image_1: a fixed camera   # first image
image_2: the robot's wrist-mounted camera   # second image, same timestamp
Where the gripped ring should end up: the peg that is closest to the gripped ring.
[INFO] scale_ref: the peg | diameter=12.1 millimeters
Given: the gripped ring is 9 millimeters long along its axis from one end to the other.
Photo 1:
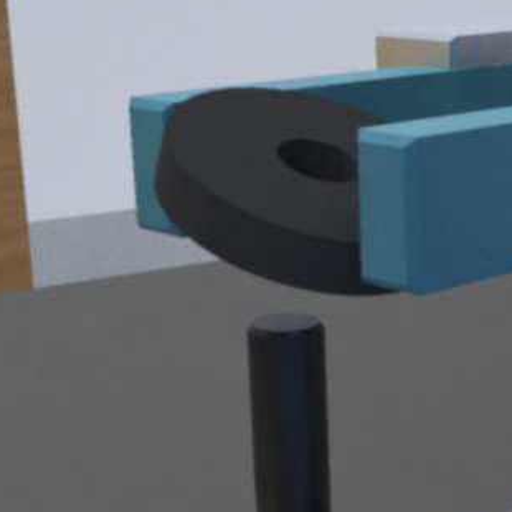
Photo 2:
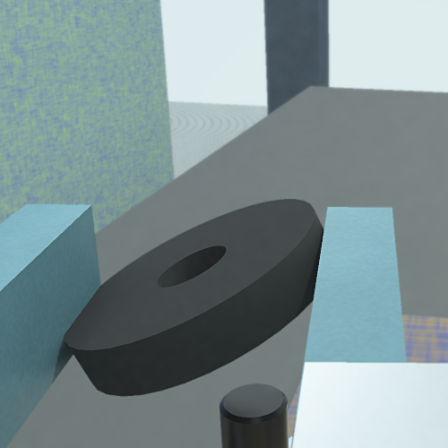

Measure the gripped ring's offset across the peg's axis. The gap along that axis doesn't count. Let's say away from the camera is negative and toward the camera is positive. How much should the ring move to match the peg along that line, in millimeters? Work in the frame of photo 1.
-4.5 mm
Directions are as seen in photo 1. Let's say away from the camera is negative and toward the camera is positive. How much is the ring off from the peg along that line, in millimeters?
+4.5 mm
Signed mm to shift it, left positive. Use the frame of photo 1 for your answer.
3.7 mm
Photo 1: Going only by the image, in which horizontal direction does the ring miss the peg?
Rightward
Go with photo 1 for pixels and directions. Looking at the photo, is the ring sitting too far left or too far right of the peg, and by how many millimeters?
Too far right, 3.7 mm
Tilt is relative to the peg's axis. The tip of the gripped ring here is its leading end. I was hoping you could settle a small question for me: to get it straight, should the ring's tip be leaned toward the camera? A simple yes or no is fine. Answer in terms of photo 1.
Yes
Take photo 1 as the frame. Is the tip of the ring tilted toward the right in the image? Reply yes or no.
no
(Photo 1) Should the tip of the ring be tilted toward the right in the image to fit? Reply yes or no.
yes
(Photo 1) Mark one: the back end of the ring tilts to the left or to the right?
right
